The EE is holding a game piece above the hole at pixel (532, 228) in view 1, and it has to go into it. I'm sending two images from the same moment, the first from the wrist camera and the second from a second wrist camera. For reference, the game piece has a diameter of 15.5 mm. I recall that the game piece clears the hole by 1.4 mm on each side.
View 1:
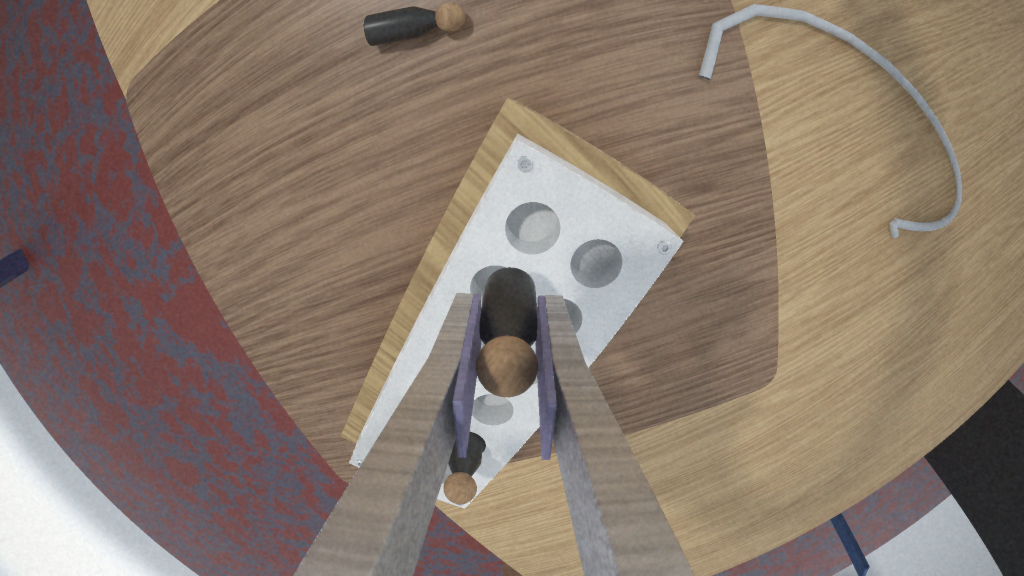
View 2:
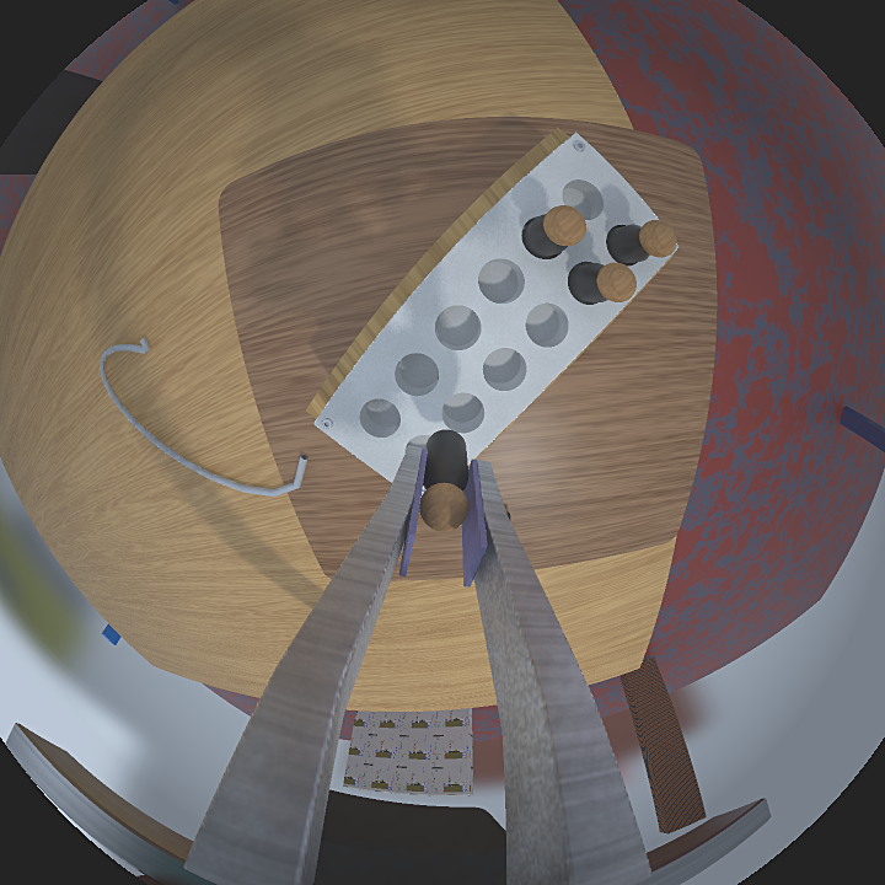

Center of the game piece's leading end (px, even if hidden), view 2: [446, 447]
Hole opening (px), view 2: [424, 453]
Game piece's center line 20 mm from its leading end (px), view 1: [508, 324]

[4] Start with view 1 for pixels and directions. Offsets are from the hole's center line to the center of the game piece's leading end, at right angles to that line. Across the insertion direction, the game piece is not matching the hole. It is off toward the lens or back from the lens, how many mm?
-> Back from the lens, 13.4 mm.

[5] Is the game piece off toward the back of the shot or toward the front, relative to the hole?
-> Toward the back
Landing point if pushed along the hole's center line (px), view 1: [510, 266]
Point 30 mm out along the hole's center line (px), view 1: [536, 264]

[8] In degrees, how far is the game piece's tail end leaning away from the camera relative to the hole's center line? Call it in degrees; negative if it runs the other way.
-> 0.0
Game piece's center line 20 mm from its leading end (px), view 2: [445, 474]

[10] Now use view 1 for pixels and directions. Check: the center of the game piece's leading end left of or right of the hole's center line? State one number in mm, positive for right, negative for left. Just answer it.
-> -7.6
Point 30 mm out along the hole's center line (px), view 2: [419, 490]
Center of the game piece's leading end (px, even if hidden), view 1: [510, 290]
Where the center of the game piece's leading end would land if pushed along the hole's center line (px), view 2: [446, 429]
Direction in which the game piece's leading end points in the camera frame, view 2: [0.03, -0.43, 0.90]
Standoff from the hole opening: 17.8 mm

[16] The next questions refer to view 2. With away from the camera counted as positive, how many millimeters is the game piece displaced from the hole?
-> -12.8 mm
